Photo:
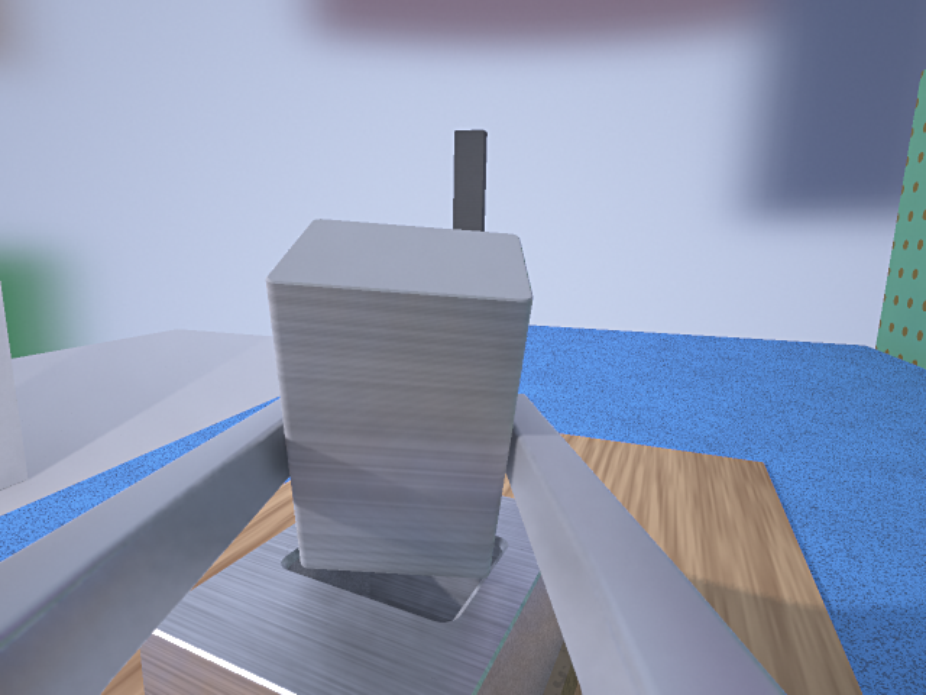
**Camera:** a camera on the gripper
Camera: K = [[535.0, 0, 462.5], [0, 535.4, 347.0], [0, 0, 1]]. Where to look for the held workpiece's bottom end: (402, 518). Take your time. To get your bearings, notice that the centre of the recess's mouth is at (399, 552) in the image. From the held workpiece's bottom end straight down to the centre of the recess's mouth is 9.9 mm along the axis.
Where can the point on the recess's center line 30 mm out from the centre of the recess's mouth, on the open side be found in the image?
(398, 457)
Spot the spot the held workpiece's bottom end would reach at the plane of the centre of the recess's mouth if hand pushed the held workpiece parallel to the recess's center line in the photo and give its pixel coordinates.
(402, 548)
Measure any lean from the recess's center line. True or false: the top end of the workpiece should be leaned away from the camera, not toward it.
True
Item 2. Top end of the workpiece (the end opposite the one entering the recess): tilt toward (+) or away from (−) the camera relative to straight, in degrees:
20°
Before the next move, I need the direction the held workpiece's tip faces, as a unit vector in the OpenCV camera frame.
[-0.08, 0.85, 0.51]
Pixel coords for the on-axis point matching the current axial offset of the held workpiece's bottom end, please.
(398, 521)
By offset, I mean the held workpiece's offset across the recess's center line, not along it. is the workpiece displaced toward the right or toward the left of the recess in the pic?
toward the right
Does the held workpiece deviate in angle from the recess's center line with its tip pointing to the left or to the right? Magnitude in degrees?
left, 1 degree
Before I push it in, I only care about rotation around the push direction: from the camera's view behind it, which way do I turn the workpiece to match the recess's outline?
Clockwise
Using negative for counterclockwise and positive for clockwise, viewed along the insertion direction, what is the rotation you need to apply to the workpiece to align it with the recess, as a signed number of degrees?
+25°
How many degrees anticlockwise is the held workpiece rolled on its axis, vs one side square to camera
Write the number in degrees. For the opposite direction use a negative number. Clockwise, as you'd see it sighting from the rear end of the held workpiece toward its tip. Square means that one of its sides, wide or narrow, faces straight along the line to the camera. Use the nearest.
-5
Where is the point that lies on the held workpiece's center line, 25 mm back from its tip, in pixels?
(404, 455)
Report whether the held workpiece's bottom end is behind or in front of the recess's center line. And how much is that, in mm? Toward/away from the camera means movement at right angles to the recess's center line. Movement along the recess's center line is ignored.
behind, 1.8 mm
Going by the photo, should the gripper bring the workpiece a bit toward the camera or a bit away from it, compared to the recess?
A bit toward the camera, 1.8 mm.
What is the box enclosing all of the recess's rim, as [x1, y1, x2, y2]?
[283, 505, 504, 619]
